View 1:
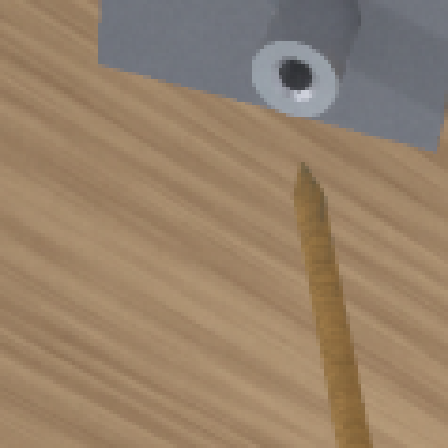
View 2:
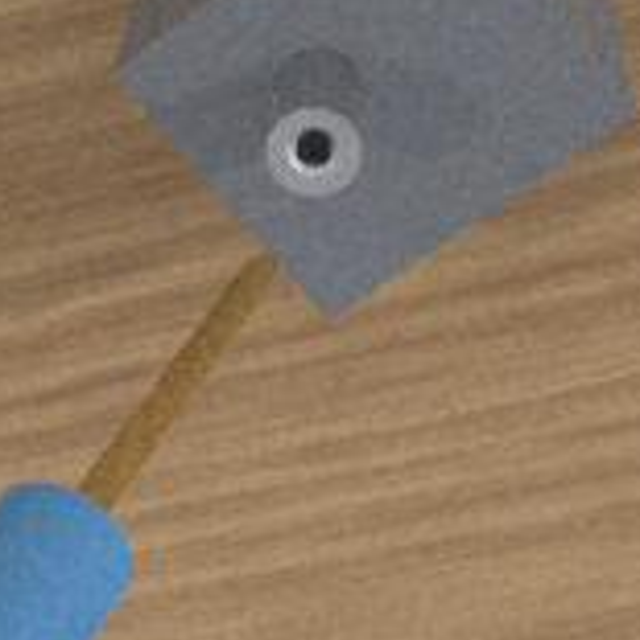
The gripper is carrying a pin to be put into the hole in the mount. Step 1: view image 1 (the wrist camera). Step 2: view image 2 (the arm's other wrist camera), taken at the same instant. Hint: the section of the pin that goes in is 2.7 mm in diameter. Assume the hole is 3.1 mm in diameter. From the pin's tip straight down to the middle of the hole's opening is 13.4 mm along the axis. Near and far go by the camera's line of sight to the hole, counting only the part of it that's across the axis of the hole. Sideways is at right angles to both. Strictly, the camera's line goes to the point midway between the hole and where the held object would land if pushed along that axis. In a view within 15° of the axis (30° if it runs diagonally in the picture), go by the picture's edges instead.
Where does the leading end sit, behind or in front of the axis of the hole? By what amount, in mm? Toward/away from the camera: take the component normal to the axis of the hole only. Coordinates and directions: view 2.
2 mm behind
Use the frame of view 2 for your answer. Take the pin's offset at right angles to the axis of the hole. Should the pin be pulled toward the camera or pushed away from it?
pulled
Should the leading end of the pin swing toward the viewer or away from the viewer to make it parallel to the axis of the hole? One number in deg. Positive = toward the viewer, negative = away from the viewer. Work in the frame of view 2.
-7.3
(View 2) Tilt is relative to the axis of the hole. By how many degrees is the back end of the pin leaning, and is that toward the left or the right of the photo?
17.9°, toward the left.
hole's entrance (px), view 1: [294, 79]
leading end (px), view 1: [302, 163]
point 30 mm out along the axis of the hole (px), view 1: [224, 263]
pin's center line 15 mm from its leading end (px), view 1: [325, 286]
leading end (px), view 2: [276, 248]
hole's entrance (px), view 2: [313, 152]
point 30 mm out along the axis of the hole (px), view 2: [299, 326]
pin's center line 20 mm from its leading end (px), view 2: [174, 388]
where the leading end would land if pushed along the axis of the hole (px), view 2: [284, 176]
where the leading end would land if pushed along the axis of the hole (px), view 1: [329, 87]
